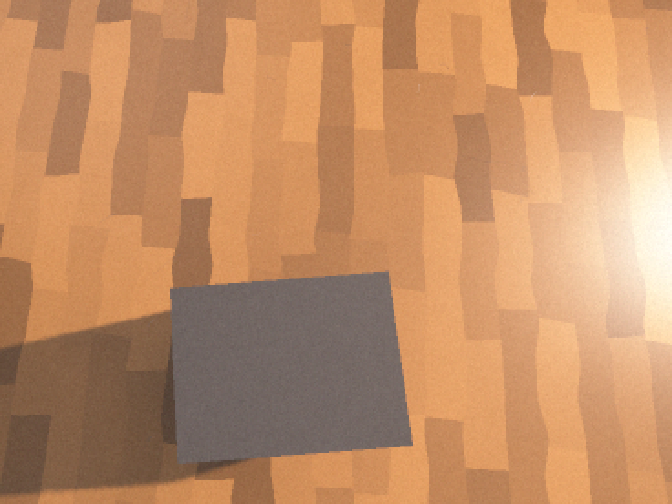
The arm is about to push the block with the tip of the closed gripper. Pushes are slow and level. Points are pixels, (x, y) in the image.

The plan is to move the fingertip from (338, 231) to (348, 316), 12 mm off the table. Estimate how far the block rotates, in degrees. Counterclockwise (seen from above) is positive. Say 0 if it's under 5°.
-26
